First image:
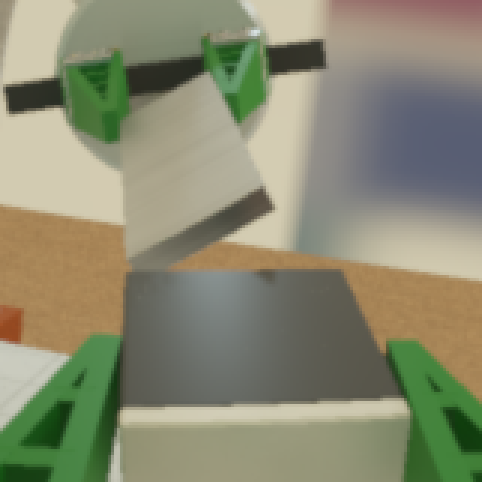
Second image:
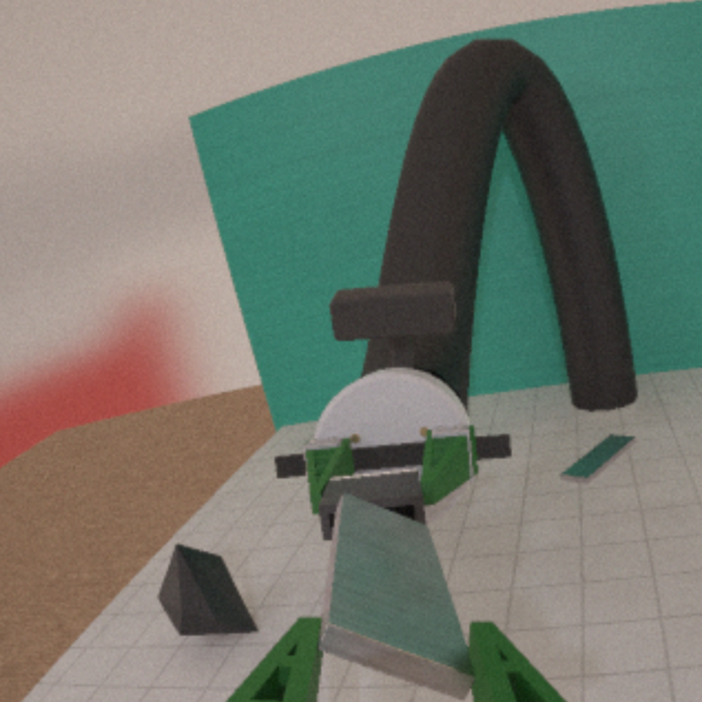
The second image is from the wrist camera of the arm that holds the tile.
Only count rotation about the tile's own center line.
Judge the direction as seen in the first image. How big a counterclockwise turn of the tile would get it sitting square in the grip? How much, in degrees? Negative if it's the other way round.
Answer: -21
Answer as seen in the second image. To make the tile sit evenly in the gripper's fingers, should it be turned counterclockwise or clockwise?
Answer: counterclockwise
